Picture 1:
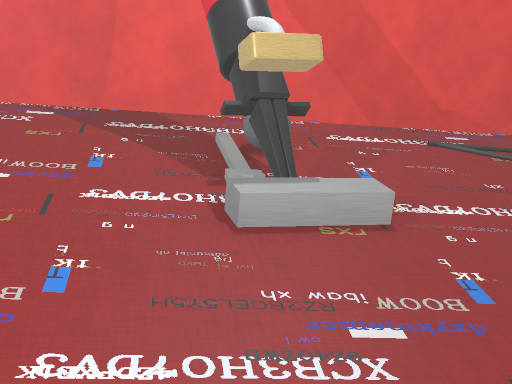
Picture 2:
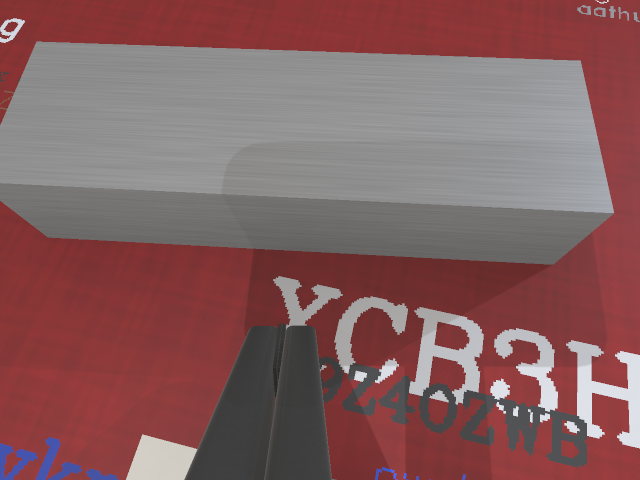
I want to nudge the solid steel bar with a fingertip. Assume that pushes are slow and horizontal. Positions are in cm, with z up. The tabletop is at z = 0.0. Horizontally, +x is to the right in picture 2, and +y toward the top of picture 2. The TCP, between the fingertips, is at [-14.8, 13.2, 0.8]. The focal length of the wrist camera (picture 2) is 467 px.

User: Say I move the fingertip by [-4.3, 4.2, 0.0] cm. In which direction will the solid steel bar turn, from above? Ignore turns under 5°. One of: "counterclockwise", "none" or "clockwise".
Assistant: clockwise

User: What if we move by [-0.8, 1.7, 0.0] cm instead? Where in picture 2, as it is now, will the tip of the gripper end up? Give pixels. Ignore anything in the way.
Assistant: [254, 265]

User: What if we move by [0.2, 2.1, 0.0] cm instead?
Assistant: [292, 253]
